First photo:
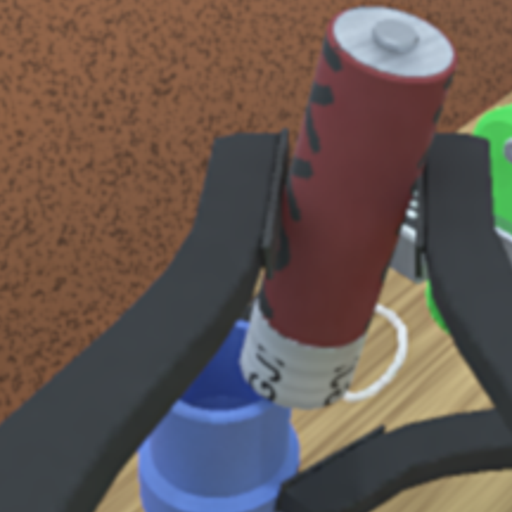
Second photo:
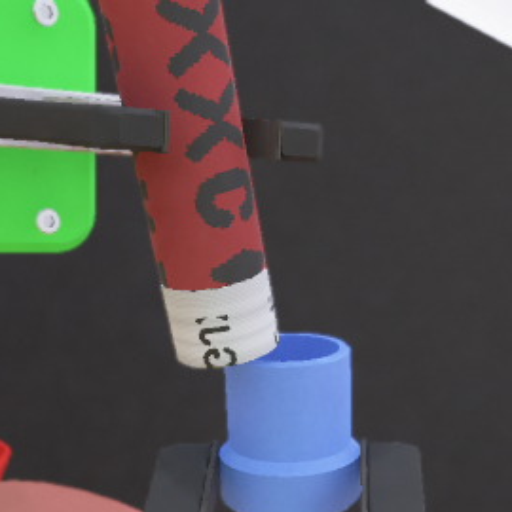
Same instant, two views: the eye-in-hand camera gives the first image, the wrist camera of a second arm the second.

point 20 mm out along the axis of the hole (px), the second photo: [283, 206]
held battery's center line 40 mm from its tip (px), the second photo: [168, 44]
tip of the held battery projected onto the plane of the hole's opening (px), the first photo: [296, 375]
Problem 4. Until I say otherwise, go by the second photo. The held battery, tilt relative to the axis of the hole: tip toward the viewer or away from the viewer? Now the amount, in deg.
away, 5 deg
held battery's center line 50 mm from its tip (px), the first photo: [393, 40]
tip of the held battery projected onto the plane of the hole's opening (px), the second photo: [229, 357]
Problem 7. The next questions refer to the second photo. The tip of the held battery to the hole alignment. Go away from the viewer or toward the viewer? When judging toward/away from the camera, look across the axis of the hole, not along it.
away
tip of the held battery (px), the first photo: [296, 368]
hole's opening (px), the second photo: [287, 347]
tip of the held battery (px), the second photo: [228, 350]
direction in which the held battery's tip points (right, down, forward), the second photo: [0.13, 0.88, 0.45]
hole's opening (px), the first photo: [221, 366]
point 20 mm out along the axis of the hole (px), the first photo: [223, 245]
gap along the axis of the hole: 1.1 mm
